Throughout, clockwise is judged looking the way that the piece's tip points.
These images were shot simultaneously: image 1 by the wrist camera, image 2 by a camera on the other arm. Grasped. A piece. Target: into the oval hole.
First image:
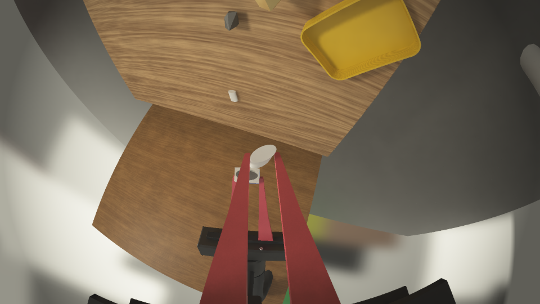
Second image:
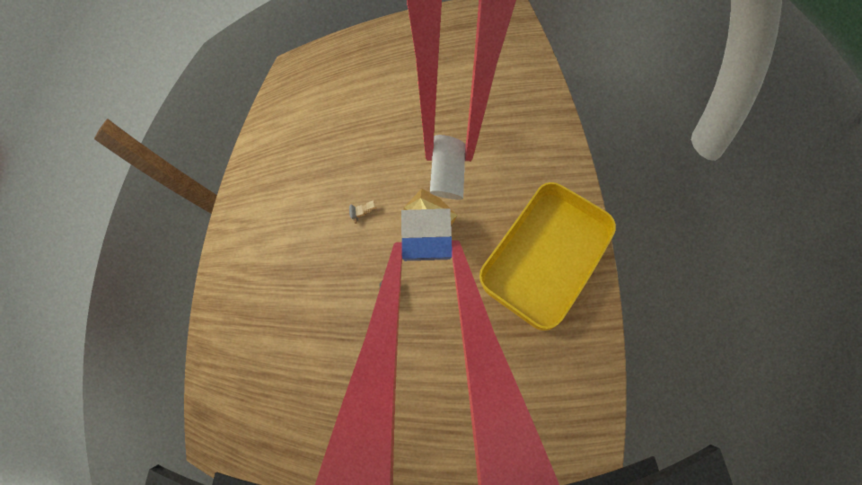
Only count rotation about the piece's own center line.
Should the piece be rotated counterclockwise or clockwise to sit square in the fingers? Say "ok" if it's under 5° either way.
clockwise
